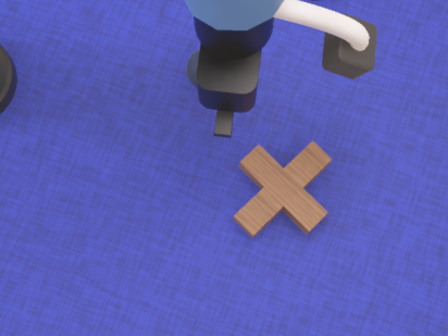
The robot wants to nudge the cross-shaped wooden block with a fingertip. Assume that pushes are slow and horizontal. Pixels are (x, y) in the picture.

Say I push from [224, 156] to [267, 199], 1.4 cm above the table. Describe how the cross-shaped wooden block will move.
It slides, and turns counterclockwise by about 20° (seen from above).
